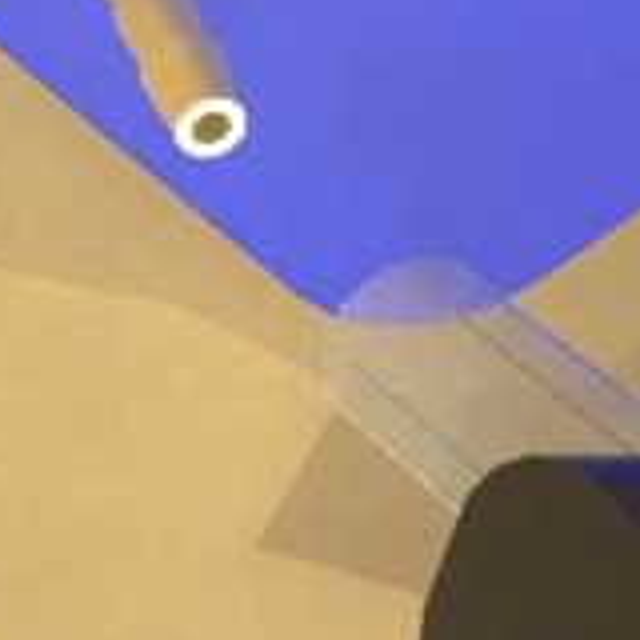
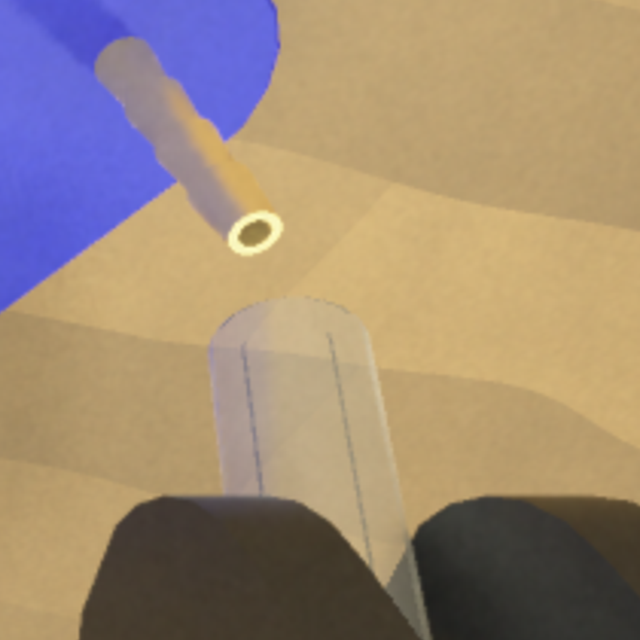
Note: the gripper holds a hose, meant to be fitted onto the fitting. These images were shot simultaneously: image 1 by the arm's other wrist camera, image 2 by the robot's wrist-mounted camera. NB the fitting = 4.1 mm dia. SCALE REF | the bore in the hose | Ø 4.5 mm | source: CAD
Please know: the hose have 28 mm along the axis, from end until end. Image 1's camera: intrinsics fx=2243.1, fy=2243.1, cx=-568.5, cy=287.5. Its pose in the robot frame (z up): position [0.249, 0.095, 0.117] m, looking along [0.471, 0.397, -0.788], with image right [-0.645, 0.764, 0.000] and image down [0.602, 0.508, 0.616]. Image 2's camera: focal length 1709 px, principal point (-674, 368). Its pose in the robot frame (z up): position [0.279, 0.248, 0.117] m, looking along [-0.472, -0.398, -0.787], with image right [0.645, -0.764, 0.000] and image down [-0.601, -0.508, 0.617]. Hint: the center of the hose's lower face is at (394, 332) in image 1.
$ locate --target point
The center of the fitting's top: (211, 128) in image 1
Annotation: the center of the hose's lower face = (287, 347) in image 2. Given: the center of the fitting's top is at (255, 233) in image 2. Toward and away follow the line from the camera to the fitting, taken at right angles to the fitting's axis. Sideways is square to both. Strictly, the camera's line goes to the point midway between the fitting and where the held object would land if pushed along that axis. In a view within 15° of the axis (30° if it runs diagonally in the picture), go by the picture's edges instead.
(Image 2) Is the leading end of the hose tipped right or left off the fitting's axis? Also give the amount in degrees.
right, 16°
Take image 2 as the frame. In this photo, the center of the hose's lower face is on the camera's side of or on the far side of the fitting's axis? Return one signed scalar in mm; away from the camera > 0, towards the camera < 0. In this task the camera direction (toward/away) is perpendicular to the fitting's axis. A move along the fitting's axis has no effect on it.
-4.3
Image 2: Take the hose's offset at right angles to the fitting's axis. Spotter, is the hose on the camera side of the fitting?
Yes
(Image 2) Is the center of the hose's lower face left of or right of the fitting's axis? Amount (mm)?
left, 2.3 mm
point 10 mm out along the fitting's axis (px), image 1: (271, 251)
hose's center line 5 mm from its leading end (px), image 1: (468, 392)
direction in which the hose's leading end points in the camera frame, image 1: [-0.28, -0.50, 0.82]
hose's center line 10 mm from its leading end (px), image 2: (306, 474)
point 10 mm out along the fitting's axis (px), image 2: (327, 327)
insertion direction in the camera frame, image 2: [0.00, -0.62, 0.79]
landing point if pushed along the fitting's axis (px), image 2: (189, 213)
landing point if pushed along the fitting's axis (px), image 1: (298, 153)
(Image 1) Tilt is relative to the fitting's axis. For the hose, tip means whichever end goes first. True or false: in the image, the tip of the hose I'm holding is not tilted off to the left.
False
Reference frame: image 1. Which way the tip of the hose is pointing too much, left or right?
It points too much to the left.
